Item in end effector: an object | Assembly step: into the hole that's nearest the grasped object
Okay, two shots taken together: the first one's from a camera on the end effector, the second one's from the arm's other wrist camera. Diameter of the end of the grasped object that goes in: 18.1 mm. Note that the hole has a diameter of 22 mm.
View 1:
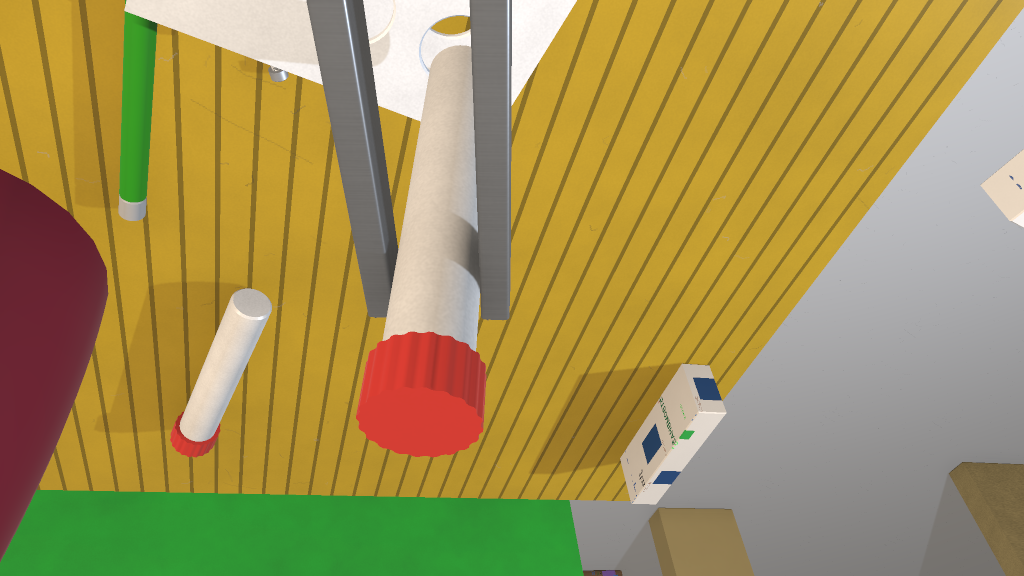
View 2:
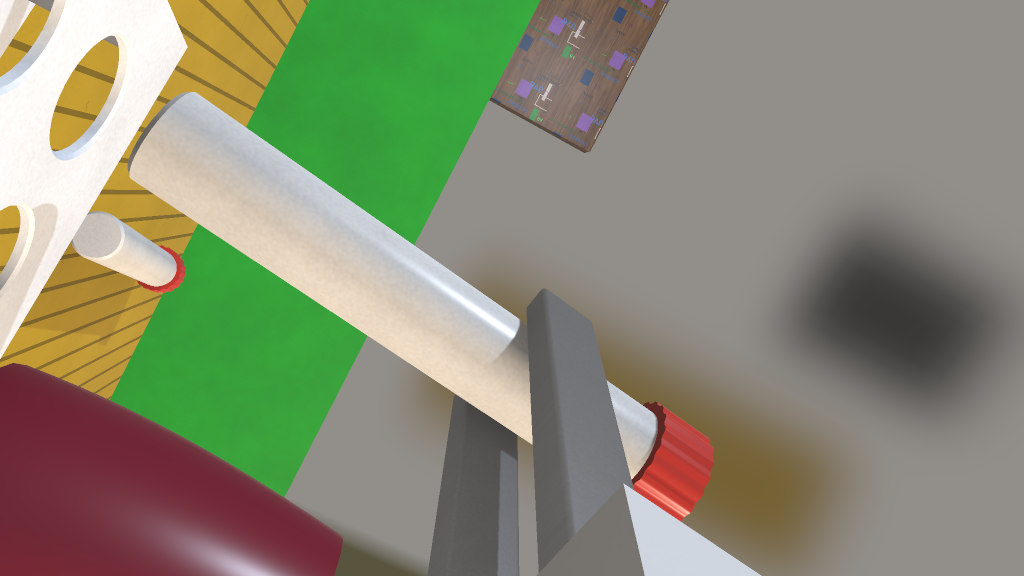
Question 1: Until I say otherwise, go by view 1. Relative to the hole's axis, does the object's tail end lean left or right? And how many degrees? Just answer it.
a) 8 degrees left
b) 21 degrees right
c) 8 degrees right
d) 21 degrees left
a
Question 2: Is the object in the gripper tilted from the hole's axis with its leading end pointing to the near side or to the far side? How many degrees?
1 degree to the far side
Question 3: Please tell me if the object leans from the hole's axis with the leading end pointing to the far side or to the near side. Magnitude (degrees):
1 degree to the far side
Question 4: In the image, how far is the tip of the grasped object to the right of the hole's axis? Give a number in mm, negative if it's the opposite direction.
0
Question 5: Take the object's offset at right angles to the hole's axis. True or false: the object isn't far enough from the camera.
True
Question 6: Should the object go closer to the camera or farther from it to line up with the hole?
Farther
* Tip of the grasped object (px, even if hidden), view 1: [462, 72]
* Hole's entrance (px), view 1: [459, 52]
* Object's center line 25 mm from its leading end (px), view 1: [456, 126]
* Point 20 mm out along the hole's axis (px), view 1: [464, 91]
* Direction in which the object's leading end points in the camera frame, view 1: [0.02, -0.73, 0.68]
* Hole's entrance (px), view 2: [93, 98]
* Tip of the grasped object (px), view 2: [159, 132]
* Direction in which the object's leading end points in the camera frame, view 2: [-0.80, -0.57, -0.21]
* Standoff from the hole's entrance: 12 mm
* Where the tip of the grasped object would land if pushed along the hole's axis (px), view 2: [91, 98]
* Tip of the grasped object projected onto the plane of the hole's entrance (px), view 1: [459, 50]
